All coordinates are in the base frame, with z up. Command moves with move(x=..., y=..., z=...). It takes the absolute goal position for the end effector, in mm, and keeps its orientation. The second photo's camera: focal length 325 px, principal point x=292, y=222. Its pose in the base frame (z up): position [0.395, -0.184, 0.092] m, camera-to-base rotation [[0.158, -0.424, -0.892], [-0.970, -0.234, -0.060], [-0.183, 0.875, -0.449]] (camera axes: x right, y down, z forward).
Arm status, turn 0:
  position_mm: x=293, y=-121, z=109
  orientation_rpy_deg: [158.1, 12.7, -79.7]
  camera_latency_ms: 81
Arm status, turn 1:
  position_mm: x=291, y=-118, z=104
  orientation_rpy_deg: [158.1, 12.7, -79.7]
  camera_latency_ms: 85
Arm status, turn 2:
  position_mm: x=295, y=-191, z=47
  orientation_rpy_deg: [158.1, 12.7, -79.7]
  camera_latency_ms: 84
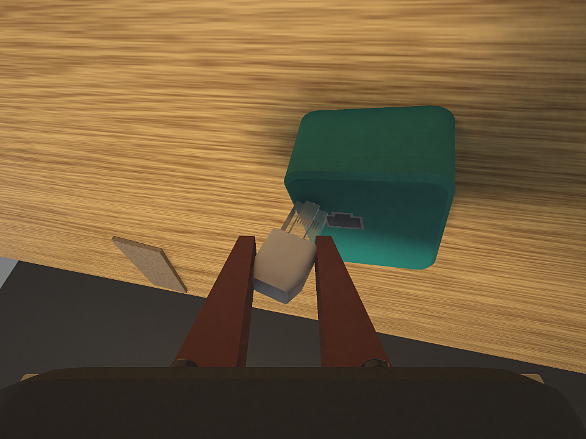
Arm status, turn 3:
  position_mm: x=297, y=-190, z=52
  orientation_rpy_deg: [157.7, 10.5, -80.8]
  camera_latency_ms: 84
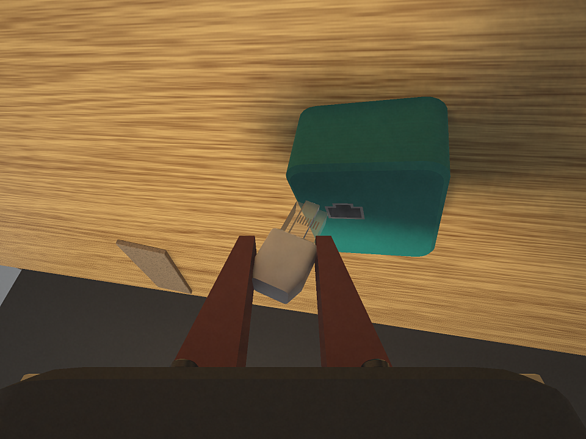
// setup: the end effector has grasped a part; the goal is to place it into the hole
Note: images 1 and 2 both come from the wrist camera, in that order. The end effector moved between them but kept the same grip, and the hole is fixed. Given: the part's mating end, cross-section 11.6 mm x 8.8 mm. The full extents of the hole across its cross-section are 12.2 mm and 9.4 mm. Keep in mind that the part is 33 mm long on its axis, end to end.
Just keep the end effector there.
move(x=297, y=-190, z=52)
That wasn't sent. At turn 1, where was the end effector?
x=291, y=-118, z=104
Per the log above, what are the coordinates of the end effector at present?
x=297, y=-190, z=52
